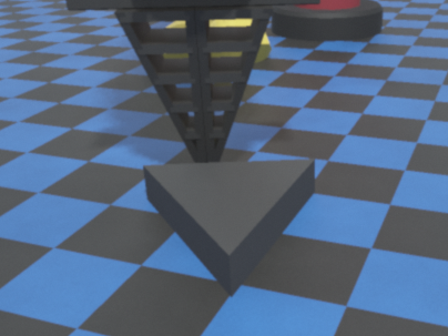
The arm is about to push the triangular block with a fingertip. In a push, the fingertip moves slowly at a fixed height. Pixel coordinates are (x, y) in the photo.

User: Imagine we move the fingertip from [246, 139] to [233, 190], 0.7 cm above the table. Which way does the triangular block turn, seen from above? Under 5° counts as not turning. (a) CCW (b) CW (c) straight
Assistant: c
